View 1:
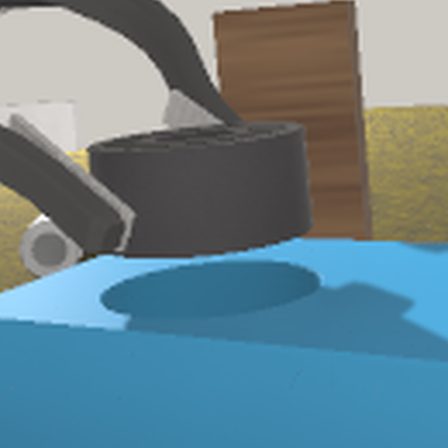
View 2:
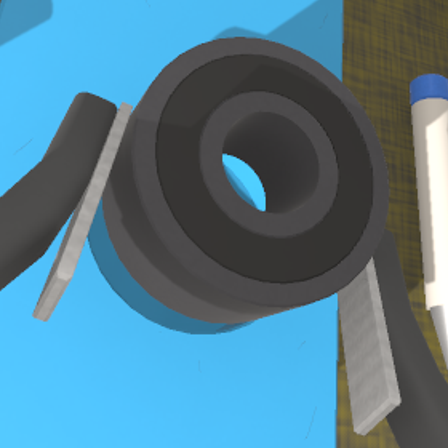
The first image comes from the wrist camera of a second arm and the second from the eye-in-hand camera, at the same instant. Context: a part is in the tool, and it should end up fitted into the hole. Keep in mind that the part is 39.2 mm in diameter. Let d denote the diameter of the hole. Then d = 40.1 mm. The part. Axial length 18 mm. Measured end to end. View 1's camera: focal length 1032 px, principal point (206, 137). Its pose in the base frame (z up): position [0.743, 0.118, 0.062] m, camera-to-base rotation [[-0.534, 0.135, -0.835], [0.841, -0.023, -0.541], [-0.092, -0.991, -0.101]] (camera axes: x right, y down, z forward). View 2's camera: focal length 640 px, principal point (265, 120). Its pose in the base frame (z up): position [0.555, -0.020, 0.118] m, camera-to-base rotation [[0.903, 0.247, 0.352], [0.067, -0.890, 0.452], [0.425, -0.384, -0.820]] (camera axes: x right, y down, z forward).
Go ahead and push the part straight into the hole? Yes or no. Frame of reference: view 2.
Yes. It's lined up and straight, so guide it straight in.
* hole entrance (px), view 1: (211, 286)
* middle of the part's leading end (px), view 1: (205, 233)
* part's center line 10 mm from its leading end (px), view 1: (200, 179)
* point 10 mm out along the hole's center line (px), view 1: (206, 232)
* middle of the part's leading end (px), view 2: (224, 197)
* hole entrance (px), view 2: (203, 211)
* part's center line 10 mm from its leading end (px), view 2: (248, 178)
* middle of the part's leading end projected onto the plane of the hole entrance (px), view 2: (203, 213)
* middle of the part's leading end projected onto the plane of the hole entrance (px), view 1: (210, 286)
